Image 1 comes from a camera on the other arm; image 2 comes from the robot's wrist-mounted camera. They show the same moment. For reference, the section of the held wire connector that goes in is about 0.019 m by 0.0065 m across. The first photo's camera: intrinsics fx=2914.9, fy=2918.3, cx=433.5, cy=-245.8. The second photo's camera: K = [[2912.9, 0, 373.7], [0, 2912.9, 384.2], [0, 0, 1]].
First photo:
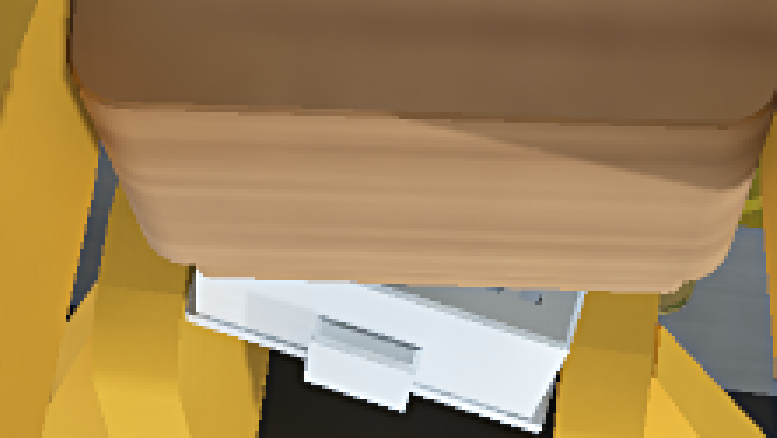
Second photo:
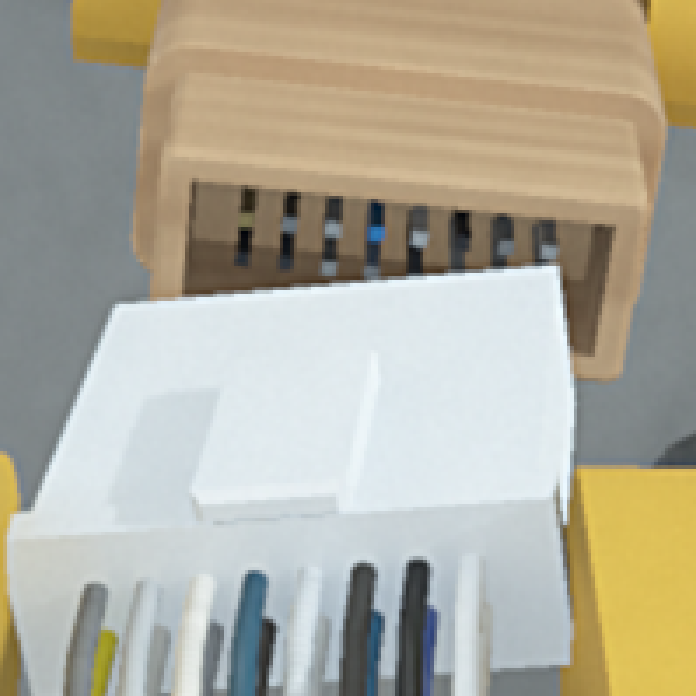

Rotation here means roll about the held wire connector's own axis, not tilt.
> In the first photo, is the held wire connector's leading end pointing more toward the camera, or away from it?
Toward
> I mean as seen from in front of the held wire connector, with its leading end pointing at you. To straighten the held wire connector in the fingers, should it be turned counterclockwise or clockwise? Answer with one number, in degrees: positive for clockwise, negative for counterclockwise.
-9
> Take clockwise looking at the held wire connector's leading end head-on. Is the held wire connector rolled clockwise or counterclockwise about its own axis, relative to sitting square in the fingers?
Clockwise
